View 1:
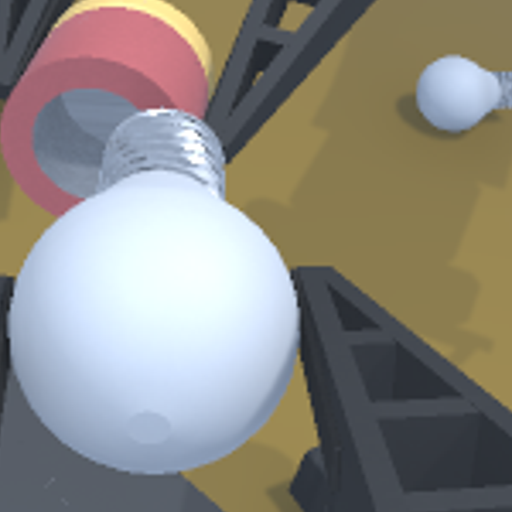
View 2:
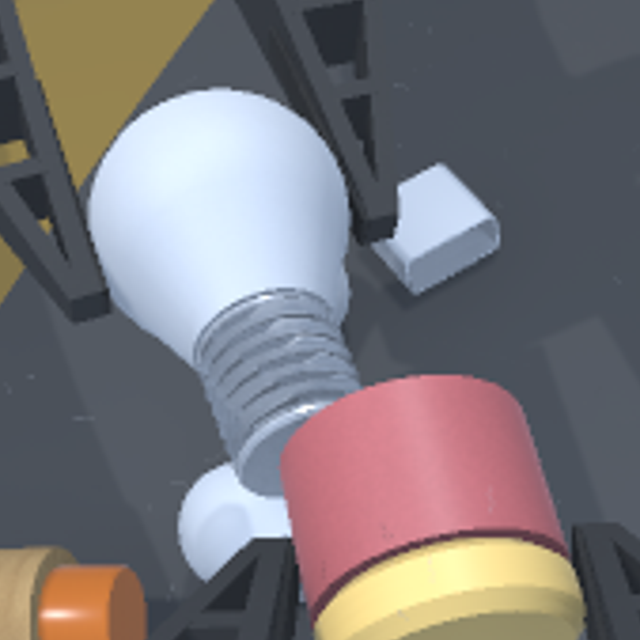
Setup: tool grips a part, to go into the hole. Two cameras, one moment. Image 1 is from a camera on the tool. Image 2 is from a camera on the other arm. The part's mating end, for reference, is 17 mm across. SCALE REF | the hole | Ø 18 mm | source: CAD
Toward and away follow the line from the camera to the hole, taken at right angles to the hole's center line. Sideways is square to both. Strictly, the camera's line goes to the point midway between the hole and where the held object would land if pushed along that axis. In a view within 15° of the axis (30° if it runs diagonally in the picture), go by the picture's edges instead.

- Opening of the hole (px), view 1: (93, 146)
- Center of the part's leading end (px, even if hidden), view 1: (163, 158)
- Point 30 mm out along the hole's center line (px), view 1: (39, 267)
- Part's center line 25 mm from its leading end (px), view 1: (157, 266)
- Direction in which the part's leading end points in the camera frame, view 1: [0.00, -0.55, 0.83]
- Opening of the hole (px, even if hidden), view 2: (403, 450)
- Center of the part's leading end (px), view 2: (310, 456)
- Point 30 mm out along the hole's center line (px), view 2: (350, 244)
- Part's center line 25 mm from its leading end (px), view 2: (244, 289)
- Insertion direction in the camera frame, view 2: [0.24, 0.82, -0.52]
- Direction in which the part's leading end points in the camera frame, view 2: [0.38, 0.78, -0.50]
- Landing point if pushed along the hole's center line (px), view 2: (312, 465)
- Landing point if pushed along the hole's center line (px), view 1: (164, 154)
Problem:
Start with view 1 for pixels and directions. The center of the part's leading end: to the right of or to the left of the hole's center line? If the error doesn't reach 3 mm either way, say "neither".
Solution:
Right
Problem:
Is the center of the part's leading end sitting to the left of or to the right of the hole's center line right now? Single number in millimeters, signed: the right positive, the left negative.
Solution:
9.6
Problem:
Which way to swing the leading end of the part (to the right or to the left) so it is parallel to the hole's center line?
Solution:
Right
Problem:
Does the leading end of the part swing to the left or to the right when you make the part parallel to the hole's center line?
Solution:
Right
